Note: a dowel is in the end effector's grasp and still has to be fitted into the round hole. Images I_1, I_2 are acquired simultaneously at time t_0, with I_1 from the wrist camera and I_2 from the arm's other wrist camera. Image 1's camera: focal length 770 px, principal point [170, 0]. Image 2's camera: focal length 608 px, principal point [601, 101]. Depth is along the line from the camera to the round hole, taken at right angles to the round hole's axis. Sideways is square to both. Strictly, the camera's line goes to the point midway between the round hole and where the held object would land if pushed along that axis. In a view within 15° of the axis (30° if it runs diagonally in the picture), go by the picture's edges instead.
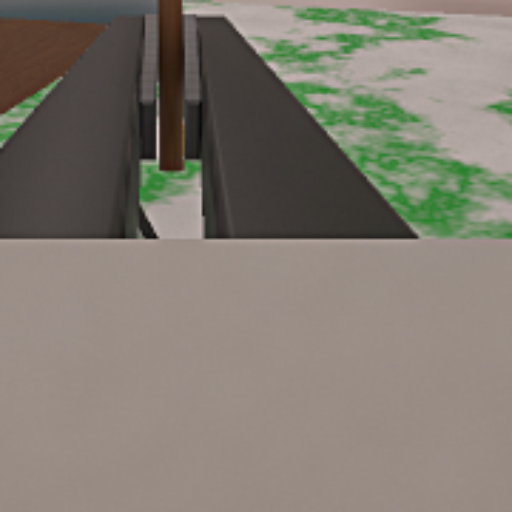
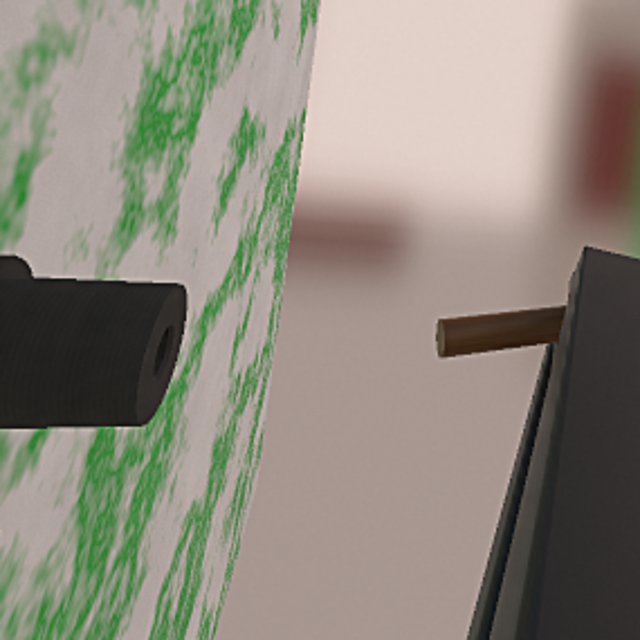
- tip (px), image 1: [171, 169]
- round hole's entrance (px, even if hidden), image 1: [192, 313]
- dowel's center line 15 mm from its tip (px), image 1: [171, 82]
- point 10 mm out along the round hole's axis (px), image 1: [193, 261]
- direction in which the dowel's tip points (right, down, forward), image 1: [0.01, 1.00, 0.01]
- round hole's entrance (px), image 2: [164, 351]
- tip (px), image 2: [440, 338]
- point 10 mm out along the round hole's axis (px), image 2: [270, 353]
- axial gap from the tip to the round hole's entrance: 27.5 mm
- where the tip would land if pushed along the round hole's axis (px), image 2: [160, 332]
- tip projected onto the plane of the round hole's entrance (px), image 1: [171, 315]

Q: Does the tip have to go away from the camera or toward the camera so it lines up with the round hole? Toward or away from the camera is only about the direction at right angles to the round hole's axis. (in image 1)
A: away

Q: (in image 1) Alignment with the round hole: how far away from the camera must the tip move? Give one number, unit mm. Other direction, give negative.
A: 0.7

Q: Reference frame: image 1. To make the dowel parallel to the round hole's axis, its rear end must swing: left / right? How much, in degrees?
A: 1° right

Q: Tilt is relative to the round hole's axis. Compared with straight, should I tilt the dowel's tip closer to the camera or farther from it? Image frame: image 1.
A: Farther from the camera.

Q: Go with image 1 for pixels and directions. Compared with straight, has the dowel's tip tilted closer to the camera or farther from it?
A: Closer to the camera.
